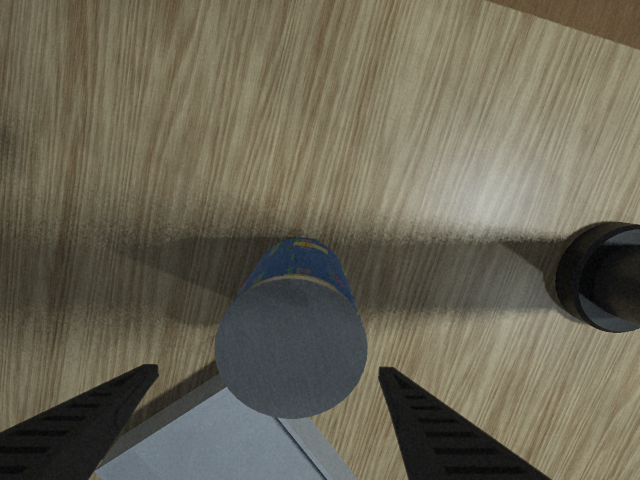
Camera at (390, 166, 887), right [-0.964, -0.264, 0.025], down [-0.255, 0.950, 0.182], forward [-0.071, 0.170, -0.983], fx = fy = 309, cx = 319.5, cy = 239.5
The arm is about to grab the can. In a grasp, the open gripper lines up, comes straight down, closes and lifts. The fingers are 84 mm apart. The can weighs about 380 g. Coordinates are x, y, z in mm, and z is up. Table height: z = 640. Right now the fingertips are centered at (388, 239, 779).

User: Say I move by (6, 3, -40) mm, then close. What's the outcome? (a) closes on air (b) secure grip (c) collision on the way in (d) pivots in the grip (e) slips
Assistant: c

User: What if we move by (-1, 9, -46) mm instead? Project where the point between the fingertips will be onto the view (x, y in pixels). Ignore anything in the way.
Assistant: (279, 334)

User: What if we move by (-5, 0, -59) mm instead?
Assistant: (292, 311)

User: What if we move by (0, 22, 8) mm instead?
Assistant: (252, 435)

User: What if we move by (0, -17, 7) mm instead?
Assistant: (278, 339)
